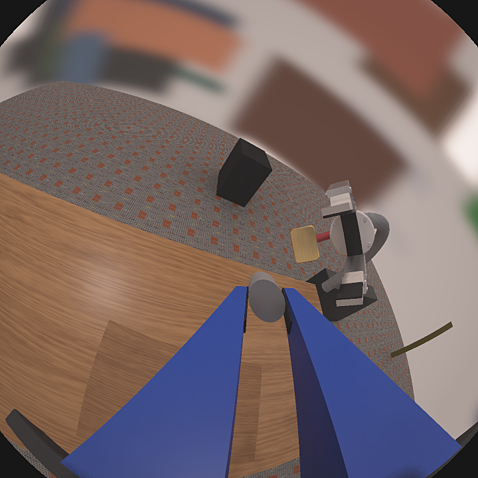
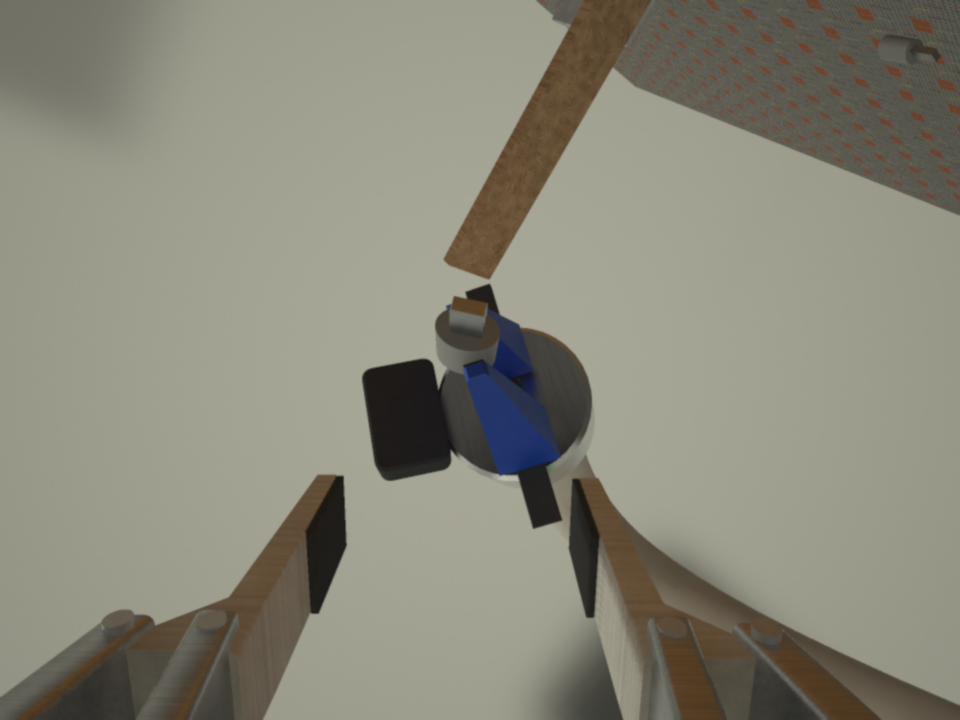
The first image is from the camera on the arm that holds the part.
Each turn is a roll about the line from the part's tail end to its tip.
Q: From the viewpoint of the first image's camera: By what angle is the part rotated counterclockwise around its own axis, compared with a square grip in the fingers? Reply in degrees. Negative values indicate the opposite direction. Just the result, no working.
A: +28
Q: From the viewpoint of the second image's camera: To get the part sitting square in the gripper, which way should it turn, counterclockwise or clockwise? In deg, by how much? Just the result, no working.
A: counterclockwise, 28°
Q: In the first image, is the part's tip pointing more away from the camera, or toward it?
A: away
